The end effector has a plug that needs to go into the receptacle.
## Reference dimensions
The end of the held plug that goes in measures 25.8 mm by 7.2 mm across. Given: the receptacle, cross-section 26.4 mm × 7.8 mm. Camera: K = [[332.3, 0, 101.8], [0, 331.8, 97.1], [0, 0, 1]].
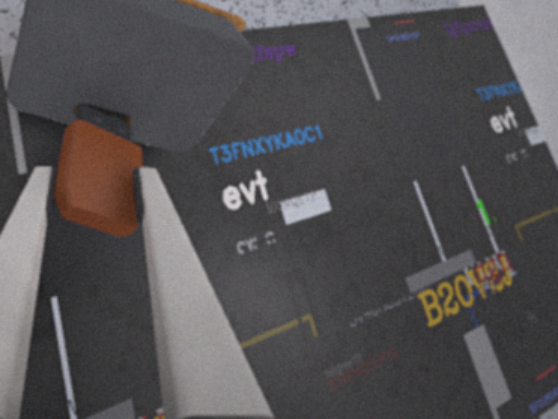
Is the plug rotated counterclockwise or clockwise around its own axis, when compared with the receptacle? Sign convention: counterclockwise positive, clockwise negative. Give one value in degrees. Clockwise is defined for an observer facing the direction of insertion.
-13

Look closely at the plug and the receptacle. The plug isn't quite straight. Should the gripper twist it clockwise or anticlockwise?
anticlockwise

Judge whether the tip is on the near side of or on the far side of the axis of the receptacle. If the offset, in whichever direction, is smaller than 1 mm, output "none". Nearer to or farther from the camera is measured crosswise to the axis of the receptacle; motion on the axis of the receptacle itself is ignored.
Near side

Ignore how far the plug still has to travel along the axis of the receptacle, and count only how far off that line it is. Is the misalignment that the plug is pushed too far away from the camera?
No

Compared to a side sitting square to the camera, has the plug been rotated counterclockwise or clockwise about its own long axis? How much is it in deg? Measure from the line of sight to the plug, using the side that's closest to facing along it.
Clockwise, 30°

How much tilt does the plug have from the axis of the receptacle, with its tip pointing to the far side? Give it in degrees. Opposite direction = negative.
-7

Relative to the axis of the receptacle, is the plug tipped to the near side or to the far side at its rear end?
Far side

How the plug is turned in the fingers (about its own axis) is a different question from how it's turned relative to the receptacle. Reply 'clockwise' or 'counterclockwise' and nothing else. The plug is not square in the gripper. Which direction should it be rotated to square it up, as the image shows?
counterclockwise

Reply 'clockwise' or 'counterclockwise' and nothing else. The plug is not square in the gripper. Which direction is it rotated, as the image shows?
clockwise

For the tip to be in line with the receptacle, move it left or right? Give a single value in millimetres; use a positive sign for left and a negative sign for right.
0.9

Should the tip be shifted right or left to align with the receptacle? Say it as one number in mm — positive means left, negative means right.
0.9

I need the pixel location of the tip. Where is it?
(105, 120)

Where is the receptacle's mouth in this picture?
(102, 116)

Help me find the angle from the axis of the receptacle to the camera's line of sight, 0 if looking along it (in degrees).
39°

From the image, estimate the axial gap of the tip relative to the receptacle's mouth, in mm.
6.8 mm

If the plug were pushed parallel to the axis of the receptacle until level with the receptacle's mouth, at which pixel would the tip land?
(105, 110)

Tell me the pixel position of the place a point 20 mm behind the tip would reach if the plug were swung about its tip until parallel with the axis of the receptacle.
(105, 154)
